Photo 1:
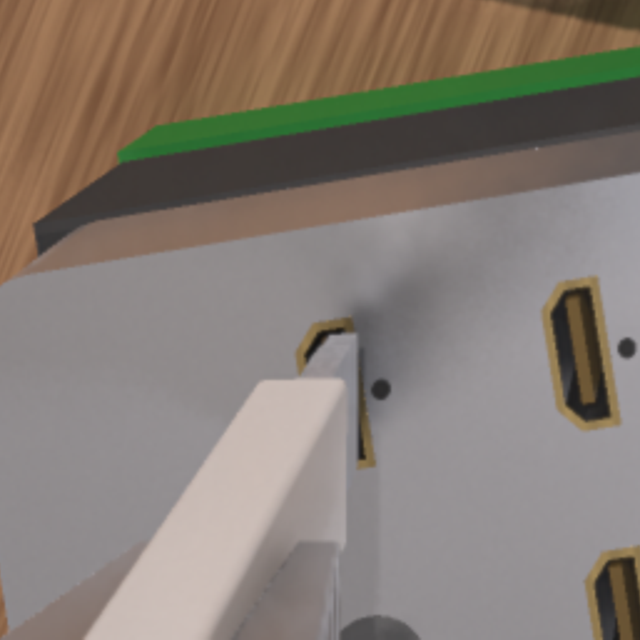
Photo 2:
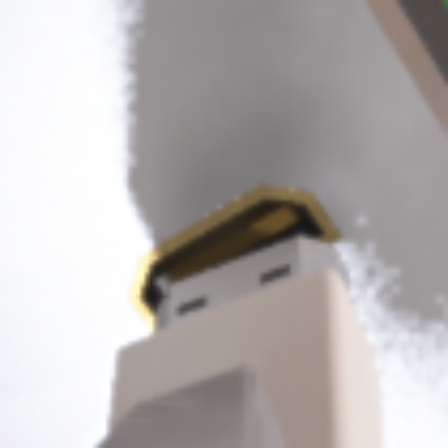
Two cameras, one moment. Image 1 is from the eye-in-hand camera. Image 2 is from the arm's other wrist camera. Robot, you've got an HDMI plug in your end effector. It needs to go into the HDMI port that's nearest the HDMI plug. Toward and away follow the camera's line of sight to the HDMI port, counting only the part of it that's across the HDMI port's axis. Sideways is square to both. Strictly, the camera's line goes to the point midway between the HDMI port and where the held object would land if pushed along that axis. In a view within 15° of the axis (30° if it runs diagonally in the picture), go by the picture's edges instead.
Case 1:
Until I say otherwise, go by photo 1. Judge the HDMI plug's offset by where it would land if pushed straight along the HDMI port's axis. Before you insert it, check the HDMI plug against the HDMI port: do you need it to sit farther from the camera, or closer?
Farther

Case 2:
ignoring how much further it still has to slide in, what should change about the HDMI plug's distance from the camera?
make it farther

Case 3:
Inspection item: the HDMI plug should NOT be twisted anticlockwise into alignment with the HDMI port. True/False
False

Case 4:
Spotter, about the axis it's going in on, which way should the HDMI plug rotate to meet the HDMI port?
Counterclockwise

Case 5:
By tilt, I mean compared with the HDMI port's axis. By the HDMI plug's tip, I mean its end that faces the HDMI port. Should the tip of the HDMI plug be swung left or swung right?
It should be swung right.

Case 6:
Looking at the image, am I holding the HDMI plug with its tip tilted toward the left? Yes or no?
Yes

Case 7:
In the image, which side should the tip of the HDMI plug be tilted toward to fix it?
Right
